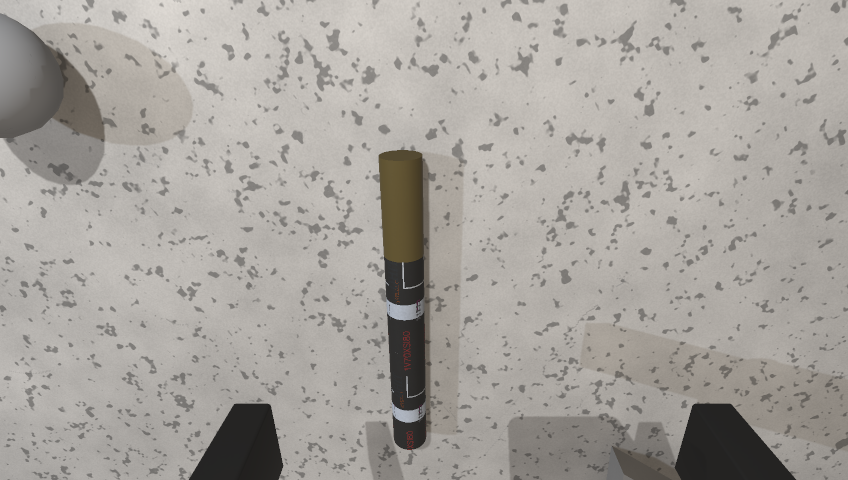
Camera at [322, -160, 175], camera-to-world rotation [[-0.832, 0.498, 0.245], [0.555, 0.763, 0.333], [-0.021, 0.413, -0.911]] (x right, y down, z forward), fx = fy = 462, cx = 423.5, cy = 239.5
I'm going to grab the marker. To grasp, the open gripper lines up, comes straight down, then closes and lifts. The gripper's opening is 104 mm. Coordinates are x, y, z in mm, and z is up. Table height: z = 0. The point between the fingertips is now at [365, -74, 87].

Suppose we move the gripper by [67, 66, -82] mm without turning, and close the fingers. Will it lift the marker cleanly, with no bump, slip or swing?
Yes.
